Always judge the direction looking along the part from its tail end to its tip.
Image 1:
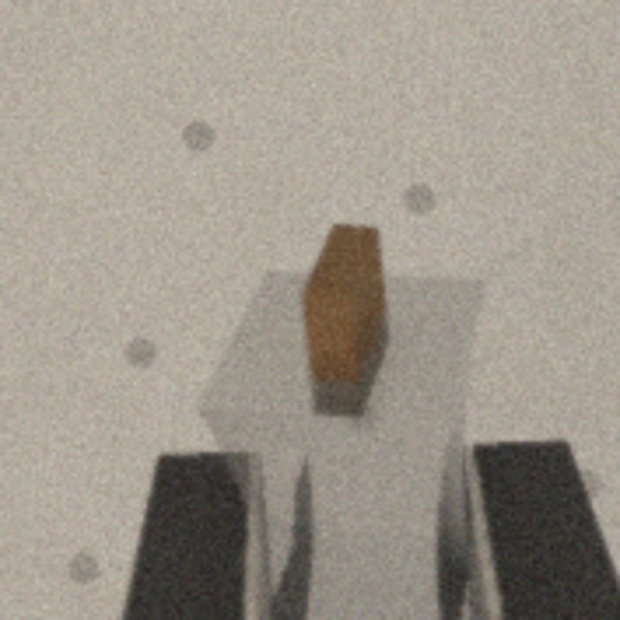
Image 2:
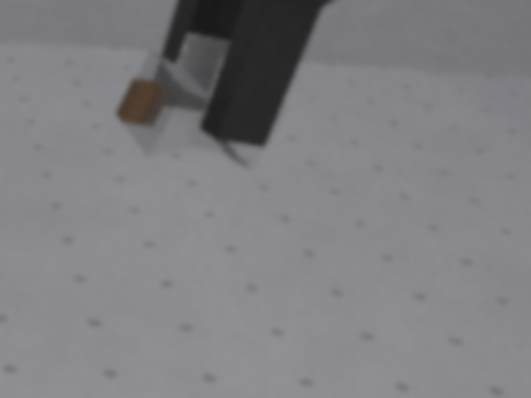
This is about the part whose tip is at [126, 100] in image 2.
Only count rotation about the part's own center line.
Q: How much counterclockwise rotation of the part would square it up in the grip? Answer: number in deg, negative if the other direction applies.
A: -14
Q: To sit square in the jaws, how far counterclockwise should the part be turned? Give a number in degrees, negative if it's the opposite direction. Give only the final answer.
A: -14
